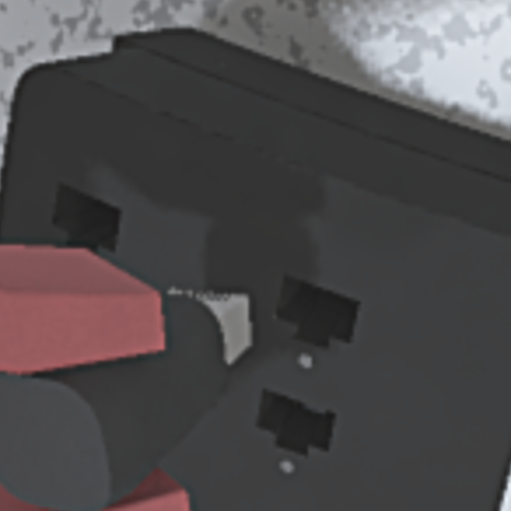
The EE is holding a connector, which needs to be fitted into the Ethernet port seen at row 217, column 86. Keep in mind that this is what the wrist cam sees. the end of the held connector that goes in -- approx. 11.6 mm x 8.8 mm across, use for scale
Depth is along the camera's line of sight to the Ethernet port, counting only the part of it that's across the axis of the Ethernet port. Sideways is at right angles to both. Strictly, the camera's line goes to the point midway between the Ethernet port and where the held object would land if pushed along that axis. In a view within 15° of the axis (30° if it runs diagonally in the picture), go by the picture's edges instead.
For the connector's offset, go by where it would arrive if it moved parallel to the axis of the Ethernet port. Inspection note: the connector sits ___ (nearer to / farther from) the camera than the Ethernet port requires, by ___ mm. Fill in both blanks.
Nearer to, 18.0 mm
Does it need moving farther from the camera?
Yes.
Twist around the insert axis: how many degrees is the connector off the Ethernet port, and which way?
17°, counterclockwise
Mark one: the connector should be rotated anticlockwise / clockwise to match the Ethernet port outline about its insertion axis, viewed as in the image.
clockwise
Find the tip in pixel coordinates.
(211, 316)
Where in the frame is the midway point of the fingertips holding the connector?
(130, 388)
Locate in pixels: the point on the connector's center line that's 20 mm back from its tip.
(150, 361)
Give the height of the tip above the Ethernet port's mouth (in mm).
14.0
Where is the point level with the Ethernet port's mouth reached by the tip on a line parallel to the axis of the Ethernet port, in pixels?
(243, 284)
